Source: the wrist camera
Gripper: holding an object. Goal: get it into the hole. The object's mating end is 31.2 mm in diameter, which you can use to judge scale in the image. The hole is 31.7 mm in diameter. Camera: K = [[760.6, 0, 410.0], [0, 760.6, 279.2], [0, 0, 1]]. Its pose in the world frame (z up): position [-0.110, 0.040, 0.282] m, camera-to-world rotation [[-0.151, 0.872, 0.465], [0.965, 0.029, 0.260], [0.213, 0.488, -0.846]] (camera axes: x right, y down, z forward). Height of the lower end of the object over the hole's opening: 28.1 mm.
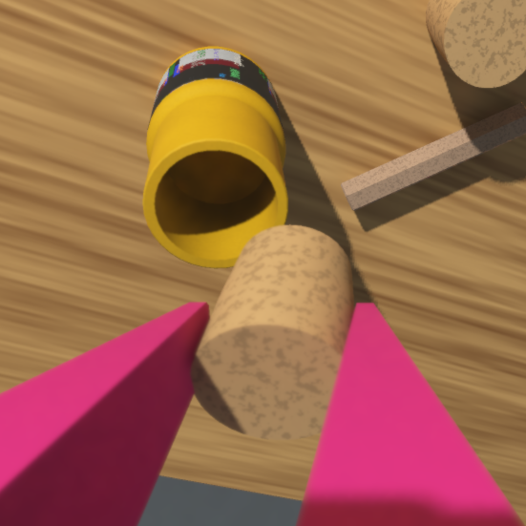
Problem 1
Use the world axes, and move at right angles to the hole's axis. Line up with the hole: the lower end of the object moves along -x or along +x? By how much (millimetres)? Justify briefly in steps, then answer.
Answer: Move right ≈ -17.9 mm, along [-0.13, 0.99, 0.00]
Move to the far side ≈ -6.0 mm, along [0.99, 0.13, 0.00]
x: -17.9 × -0.13 + -6.0 × 0.99 = -3.6 mm
So: 3.6 mm -x

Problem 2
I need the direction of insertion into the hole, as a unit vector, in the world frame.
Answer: [0.00, 0.00, -1.00]

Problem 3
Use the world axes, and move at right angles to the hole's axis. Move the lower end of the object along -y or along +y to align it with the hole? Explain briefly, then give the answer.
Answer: Move right ≈ -17.9 mm, along [-0.13, 0.99, 0.00]
Move to the far side ≈ -6.0 mm, along [0.99, 0.13, 0.00]
y: -17.9 × 0.99 + -6.0 × 0.13 = -18.5 mm
So: -y

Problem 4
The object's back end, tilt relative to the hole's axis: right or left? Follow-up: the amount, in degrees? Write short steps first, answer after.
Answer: Leading end at [295, 272]
30 mm back along its center line: [278, 358]
If it were straight, that would be at [307, 341]
The difference has a component of 29.9 px left
At about 4.83 px/mm, that's 29.9 / 4.83 = 6.2 mm
Its back end leans asin(6.2 / 30) = 12° that way, so its leading end points right
So: 12° left

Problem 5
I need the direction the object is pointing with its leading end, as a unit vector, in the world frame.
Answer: [-0.17, 0.19, -0.97]

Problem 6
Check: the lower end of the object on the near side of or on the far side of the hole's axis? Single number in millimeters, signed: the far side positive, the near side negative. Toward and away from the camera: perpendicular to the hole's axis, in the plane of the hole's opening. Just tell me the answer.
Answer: +6.0

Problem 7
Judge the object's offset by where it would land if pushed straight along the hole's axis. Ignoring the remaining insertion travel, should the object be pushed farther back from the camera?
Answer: No.

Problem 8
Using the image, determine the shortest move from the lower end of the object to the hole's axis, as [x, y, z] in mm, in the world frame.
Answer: [-3.6, -18.5, 0.0]

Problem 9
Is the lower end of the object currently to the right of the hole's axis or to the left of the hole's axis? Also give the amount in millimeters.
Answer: 17.9 mm right

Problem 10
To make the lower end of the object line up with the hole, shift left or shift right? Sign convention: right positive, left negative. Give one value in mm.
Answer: -17.9

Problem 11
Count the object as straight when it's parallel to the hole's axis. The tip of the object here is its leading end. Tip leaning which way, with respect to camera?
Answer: Toward the camera.

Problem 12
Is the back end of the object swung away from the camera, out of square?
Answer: Yes

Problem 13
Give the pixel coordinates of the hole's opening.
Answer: [217, 207]

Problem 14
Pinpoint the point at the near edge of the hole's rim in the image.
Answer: [210, 150]

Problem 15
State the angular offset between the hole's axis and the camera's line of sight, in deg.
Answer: 24

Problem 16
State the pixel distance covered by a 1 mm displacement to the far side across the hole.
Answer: 3.5

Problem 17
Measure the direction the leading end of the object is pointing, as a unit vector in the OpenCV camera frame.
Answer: [0.00, -0.61, 0.79]

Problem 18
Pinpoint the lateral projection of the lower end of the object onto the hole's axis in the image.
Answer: [217, 256]

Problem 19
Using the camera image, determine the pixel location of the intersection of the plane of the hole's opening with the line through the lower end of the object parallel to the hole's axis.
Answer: [286, 222]
